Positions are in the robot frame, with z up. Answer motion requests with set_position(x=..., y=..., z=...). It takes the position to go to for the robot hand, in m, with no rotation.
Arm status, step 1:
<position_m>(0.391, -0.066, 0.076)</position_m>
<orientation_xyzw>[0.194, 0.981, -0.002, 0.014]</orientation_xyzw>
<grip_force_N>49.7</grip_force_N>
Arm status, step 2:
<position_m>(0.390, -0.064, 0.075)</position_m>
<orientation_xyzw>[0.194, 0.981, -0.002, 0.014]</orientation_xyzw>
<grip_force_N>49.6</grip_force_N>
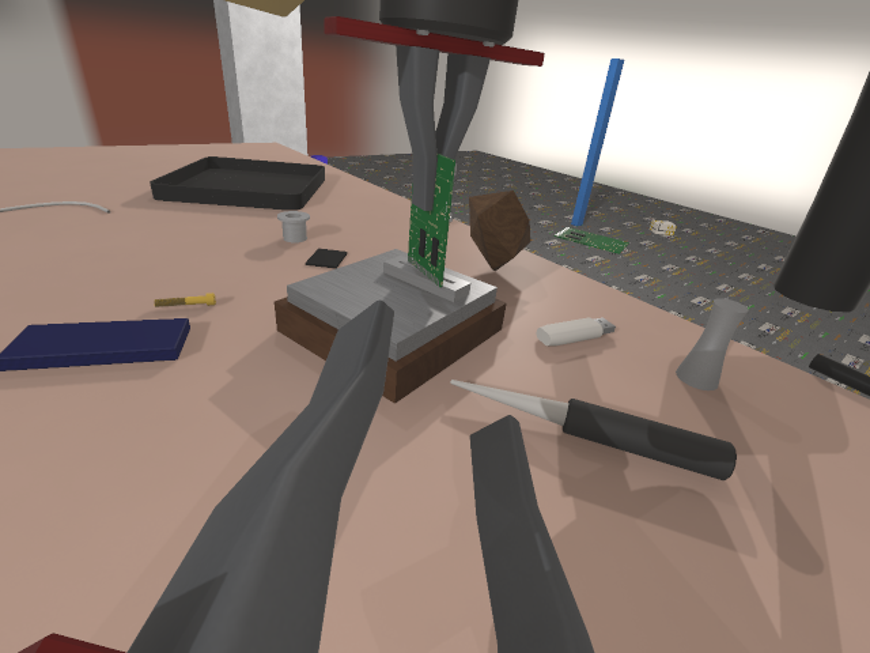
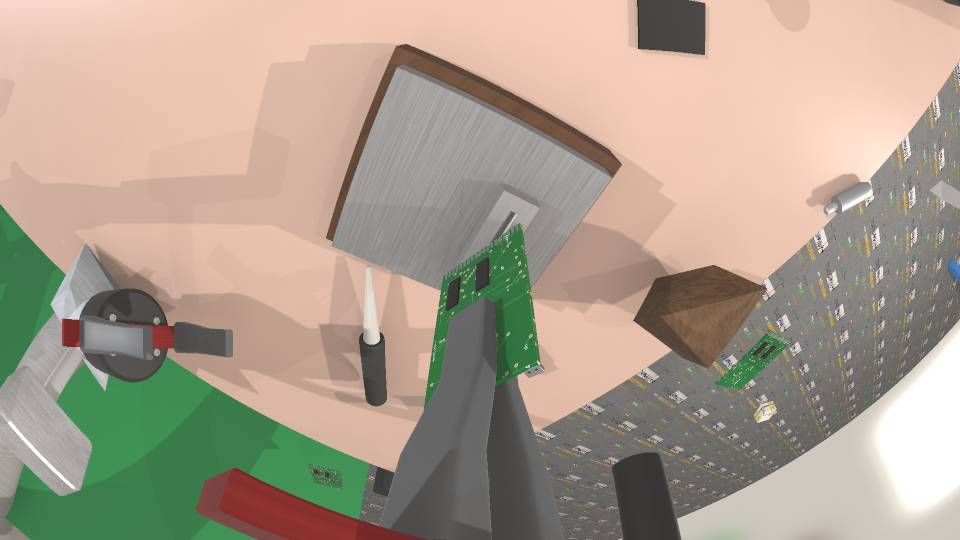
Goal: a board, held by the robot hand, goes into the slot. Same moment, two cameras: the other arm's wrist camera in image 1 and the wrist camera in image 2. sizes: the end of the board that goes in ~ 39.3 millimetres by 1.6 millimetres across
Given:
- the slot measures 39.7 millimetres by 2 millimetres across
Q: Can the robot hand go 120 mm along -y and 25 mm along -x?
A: set_position(x=0.365, y=-0.184, z=0.075)
